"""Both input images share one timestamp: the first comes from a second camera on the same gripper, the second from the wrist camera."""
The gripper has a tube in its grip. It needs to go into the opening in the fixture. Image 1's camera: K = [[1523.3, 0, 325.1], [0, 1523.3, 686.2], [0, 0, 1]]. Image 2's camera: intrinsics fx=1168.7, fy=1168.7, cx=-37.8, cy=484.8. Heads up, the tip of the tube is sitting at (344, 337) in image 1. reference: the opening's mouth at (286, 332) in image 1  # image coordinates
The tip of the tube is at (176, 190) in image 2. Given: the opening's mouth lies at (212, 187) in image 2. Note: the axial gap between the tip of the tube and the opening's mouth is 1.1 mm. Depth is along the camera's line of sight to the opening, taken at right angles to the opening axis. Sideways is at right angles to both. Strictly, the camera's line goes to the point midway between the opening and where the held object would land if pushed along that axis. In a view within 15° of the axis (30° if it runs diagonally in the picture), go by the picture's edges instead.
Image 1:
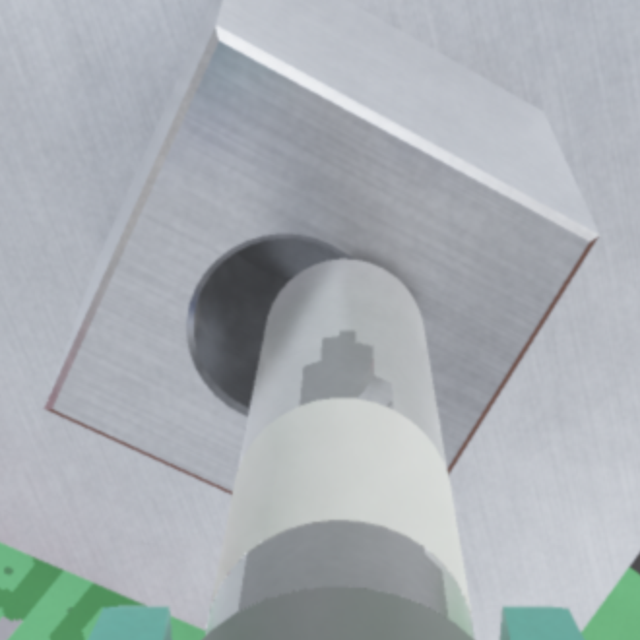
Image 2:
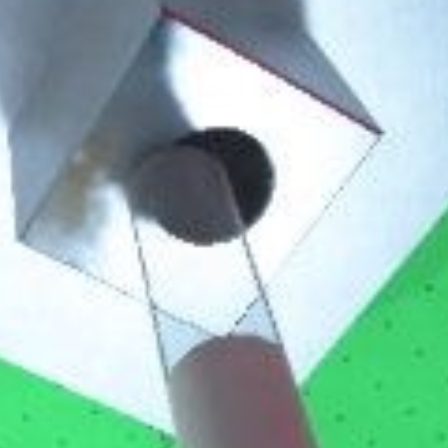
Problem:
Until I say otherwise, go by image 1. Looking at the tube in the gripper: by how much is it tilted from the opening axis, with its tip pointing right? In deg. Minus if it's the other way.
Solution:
1
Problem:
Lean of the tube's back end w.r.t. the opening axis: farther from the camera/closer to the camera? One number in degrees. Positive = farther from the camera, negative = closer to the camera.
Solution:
-7
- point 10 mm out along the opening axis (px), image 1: (284, 370)
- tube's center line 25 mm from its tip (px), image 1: (343, 409)
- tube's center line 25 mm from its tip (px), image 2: (200, 278)
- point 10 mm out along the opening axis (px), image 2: (222, 214)
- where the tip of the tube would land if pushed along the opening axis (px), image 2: (175, 187)
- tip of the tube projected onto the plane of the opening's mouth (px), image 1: (344, 333)
